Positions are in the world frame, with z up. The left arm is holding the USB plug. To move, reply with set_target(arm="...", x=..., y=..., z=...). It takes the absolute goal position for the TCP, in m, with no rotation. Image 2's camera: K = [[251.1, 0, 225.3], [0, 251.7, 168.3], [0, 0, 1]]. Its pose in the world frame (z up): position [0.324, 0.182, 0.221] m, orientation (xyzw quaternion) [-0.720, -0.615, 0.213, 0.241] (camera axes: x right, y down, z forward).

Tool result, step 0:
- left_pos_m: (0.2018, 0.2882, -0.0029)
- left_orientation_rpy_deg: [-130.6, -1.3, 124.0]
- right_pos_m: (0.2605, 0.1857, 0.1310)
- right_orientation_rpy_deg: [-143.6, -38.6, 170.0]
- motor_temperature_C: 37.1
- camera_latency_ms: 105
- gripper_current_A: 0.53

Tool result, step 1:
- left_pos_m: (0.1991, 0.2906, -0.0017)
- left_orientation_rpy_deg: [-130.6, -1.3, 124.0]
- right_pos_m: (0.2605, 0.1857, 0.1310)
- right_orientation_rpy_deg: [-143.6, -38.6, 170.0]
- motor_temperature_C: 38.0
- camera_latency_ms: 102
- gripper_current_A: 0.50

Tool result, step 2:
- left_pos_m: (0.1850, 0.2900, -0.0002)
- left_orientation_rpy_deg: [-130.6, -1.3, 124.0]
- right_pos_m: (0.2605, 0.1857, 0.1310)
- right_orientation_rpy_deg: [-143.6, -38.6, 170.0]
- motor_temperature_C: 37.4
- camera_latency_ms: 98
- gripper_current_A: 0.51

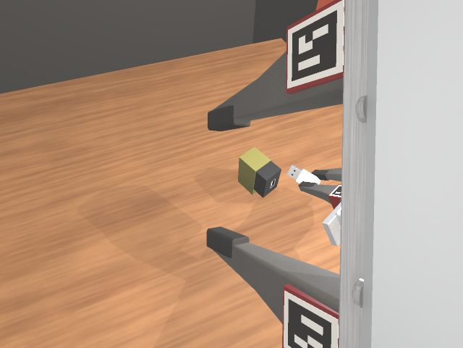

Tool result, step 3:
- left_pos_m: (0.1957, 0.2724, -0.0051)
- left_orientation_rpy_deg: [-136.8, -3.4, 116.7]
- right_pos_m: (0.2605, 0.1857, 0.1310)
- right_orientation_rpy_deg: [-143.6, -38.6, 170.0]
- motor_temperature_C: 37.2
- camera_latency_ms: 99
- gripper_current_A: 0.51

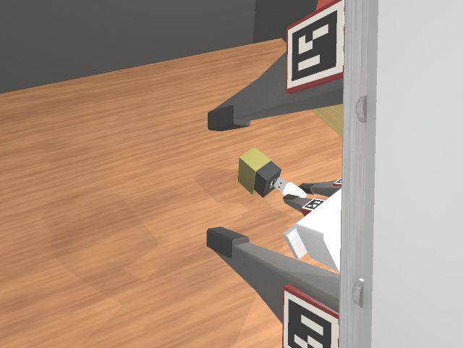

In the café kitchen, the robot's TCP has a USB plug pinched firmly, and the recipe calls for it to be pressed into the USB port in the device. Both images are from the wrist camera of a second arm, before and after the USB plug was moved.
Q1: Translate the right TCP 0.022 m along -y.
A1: set_target(arm="right", x=0.2605, y=0.1637, z=0.1310)
